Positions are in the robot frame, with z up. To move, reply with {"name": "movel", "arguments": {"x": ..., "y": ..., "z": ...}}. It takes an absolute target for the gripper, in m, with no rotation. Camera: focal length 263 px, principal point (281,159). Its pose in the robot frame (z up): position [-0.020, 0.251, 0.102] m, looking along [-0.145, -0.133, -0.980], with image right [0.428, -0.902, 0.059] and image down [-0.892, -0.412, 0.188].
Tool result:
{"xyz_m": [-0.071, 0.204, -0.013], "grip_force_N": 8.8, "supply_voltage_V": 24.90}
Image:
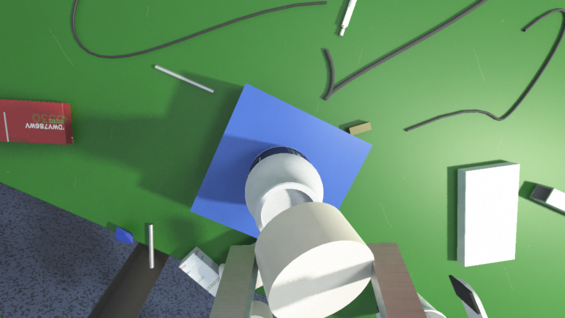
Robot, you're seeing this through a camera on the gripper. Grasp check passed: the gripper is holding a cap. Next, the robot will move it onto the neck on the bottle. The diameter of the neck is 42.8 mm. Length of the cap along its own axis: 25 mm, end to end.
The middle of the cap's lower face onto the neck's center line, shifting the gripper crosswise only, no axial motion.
{"name": "movel", "arguments": {"x": -0.073, "y": 0.207, "z": -0.013}}

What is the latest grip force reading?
8.8 N
